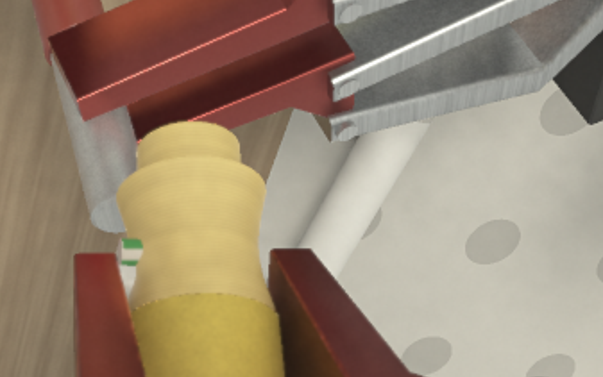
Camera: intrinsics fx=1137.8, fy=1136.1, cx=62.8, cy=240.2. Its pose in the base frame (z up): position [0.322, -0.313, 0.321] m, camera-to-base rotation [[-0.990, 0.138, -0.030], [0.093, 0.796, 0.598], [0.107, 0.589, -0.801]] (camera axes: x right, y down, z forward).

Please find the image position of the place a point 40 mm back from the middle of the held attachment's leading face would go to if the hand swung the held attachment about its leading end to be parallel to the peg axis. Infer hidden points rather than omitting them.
(253, 356)
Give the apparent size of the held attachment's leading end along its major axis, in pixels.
103 px
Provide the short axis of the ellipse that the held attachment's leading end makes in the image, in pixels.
55 px
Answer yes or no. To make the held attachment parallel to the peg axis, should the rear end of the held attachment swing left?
No
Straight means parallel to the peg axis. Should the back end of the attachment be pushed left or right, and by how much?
Right, 12°
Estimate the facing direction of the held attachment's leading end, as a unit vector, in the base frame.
[-0.13, -0.41, -0.90]
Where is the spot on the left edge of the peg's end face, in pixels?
(96, 224)
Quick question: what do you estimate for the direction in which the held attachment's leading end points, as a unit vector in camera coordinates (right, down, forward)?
[0.00, -0.88, 0.48]
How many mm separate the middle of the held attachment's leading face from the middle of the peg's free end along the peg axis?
1.8 mm
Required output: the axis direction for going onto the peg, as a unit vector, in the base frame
[0.06, -0.34, -0.94]
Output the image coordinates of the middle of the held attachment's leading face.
(187, 149)
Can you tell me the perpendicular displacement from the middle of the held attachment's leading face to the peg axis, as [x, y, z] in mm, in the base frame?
[10.7, 18.0, -5.9]
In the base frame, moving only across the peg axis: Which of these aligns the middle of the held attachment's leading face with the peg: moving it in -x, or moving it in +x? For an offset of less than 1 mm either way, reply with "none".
+x
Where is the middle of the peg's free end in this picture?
(123, 216)
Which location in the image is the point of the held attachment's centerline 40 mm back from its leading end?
(202, 371)
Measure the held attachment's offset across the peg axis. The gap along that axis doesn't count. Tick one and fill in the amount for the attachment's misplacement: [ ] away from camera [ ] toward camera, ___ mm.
Toward camera, 16.7 mm
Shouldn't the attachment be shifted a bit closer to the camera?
No
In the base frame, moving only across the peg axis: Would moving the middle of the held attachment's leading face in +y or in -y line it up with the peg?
+y
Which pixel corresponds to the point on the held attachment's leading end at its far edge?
(194, 175)
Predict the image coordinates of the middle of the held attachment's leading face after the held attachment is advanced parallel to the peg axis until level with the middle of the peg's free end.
(184, 141)
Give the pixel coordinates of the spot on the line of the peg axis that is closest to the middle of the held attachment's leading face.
(126, 224)
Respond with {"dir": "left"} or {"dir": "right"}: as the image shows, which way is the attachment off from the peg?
{"dir": "right"}
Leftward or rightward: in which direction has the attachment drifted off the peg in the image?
Rightward
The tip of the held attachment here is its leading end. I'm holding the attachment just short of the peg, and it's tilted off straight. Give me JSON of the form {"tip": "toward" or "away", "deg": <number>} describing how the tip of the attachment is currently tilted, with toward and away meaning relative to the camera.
{"tip": "toward", "deg": 3}
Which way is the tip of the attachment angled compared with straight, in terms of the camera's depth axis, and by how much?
Toward the camera, 3°
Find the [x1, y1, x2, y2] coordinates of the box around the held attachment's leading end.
[136, 120, 239, 176]
